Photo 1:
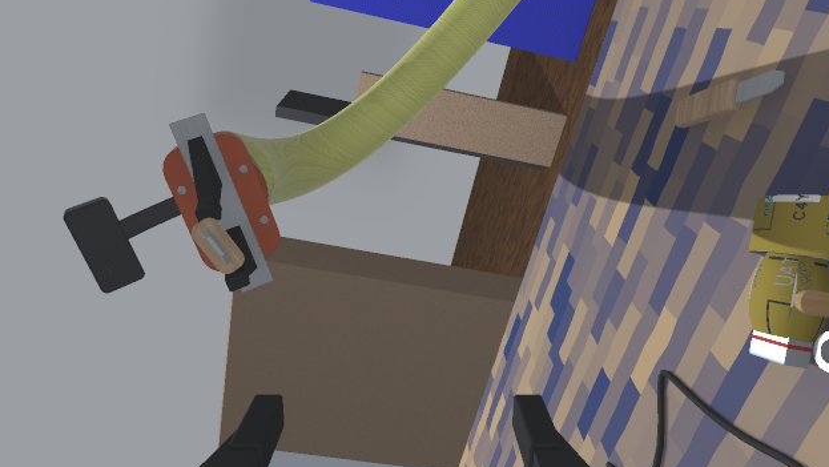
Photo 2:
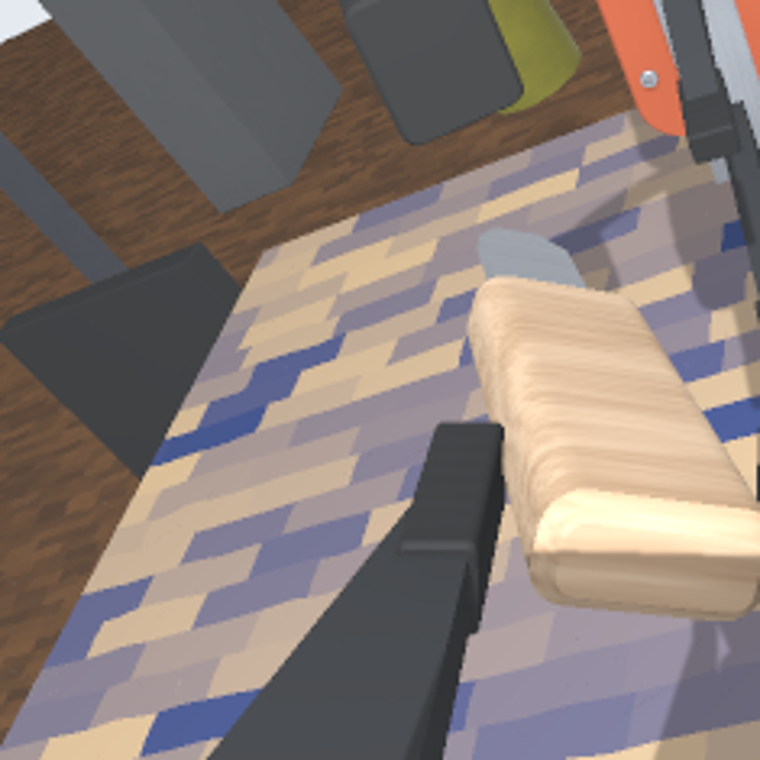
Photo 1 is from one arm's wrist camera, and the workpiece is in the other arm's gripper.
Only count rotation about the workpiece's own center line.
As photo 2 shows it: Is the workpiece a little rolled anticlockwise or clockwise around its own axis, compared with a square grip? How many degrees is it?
clockwise, 14.3 deg

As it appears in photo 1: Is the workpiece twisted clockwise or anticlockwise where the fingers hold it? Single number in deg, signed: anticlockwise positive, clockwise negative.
14.3

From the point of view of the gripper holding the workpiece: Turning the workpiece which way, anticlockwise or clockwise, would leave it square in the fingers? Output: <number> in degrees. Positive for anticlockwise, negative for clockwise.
14.3

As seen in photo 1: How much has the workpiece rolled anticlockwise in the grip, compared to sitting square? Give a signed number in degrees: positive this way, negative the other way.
14.3
